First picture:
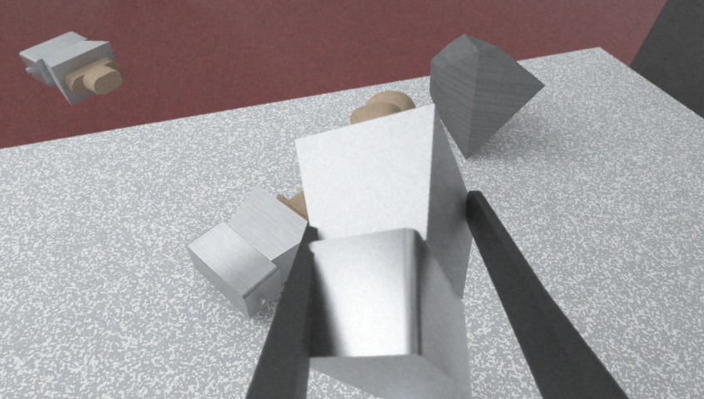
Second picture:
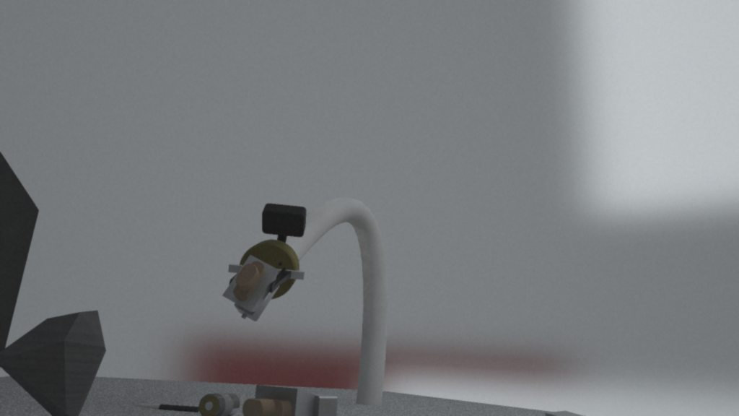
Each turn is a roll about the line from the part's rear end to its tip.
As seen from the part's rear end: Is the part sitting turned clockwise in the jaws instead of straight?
No
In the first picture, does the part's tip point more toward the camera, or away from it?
Away
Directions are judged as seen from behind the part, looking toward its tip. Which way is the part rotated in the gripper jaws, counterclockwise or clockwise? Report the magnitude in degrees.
Counterclockwise, 24°
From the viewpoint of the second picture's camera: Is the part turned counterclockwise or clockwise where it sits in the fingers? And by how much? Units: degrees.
Clockwise, 24°
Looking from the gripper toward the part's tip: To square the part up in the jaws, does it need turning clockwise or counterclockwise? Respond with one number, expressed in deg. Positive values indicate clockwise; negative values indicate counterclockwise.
+24
